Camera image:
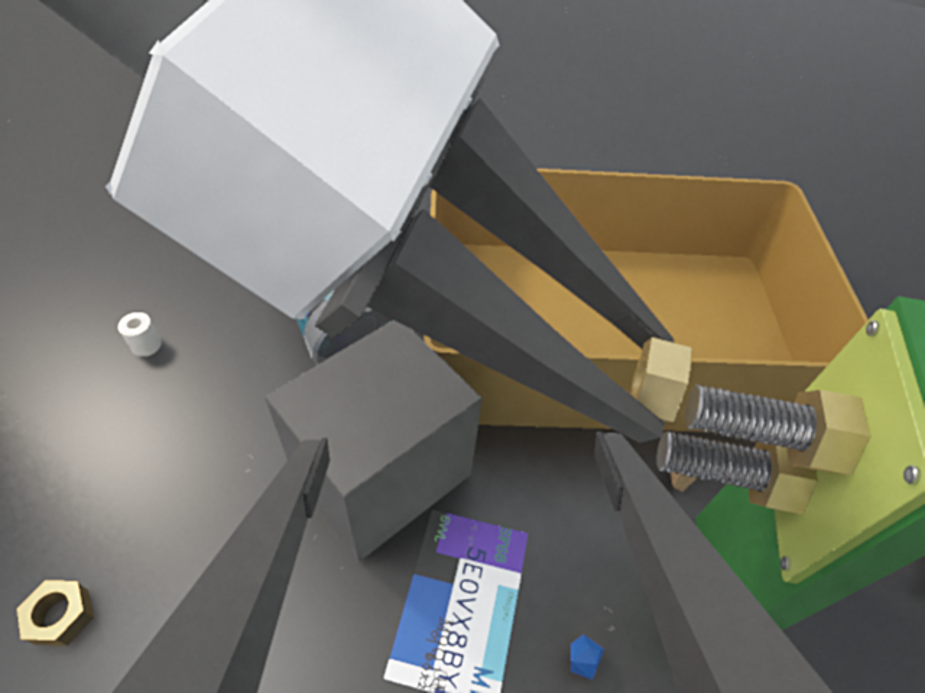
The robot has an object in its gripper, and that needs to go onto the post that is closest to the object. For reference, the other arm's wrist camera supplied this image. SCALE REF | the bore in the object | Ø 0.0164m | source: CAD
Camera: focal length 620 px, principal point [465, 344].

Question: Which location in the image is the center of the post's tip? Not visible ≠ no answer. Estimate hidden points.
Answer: [692, 406]
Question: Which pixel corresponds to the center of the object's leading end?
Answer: [678, 386]
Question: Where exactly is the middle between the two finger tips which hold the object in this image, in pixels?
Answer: [660, 390]
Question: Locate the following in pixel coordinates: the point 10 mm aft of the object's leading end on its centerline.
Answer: [649, 378]
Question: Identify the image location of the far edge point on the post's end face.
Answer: [686, 404]
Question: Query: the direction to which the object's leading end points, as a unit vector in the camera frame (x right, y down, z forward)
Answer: [0.96, 0.26, -0.14]
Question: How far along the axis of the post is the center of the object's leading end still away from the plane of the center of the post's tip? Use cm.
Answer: 0.57 cm
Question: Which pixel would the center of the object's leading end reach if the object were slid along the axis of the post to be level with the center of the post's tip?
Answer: [694, 389]
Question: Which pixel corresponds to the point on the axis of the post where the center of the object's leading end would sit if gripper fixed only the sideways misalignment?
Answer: [675, 402]
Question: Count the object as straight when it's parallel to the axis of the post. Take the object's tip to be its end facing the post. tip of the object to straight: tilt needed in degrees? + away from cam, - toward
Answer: +4°
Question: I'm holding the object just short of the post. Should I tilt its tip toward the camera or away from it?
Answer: Away from the camera.
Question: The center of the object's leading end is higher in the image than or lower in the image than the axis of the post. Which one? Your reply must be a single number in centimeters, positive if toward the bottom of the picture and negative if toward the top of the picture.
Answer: -0.59
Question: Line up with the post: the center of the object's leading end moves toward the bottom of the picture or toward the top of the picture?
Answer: down
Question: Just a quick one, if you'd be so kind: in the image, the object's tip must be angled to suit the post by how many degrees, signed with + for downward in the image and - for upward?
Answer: -4°
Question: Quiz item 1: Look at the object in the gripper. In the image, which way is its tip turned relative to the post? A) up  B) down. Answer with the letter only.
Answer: B
